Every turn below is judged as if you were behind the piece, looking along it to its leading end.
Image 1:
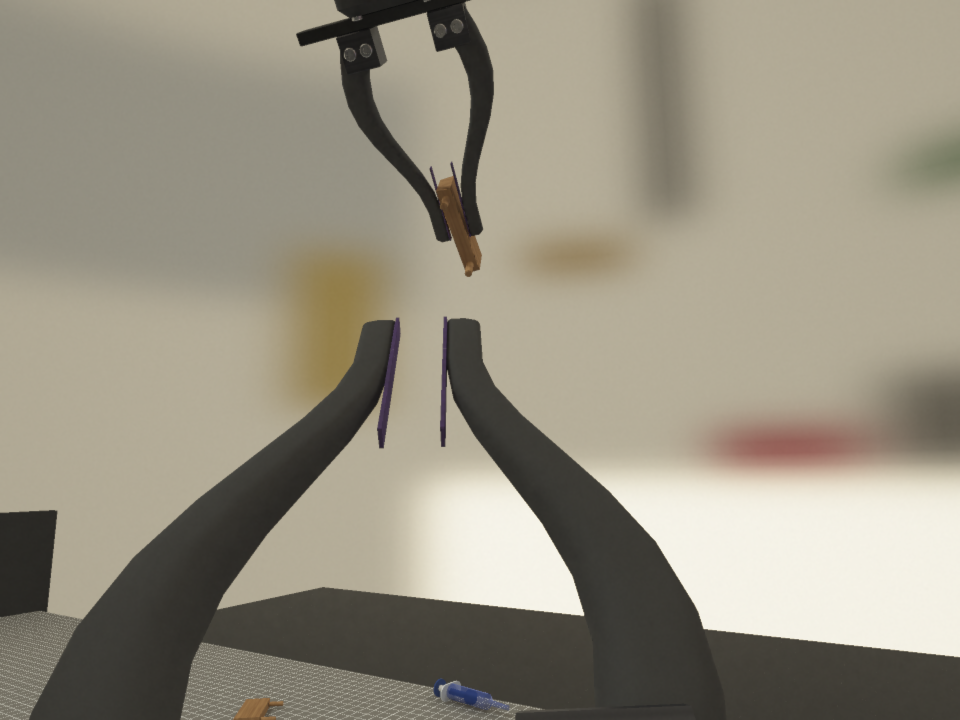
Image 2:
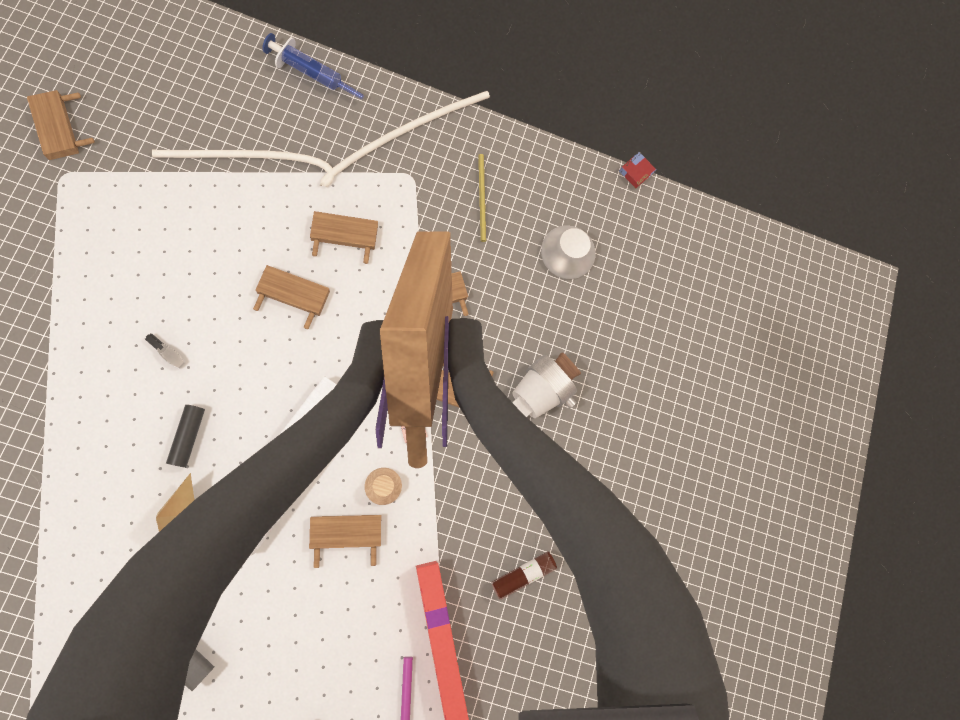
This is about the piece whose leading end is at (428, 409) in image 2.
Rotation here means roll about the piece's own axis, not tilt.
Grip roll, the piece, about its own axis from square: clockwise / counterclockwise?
clockwise
